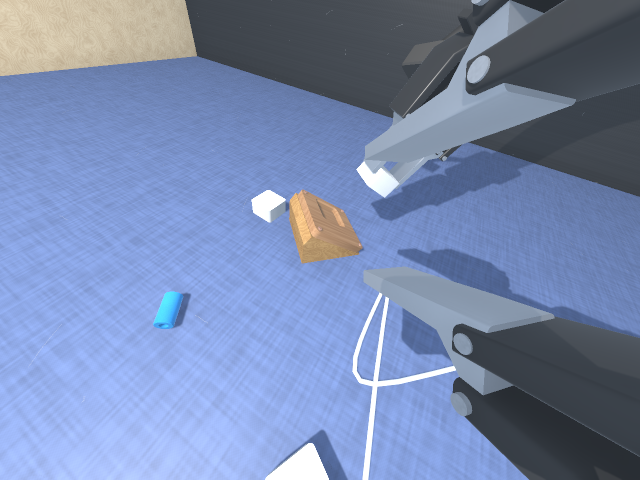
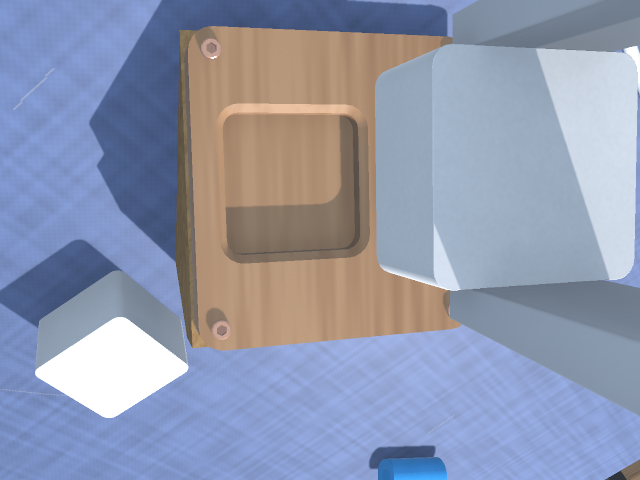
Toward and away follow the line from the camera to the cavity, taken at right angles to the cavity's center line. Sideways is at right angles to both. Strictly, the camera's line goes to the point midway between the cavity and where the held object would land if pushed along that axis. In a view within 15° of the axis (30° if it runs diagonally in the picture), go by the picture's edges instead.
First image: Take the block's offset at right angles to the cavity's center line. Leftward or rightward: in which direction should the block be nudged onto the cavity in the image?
Leftward
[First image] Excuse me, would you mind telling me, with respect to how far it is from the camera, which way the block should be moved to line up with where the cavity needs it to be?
Farther from the camera
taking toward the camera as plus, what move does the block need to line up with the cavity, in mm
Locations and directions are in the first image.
-9.5 mm
